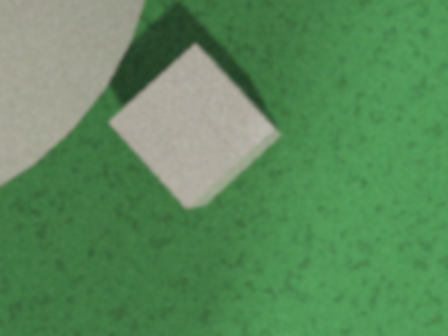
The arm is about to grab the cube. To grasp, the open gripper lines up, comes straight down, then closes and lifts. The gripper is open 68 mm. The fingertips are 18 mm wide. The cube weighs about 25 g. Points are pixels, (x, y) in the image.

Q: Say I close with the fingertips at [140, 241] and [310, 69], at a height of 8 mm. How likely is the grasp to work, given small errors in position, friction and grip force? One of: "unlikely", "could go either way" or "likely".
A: likely
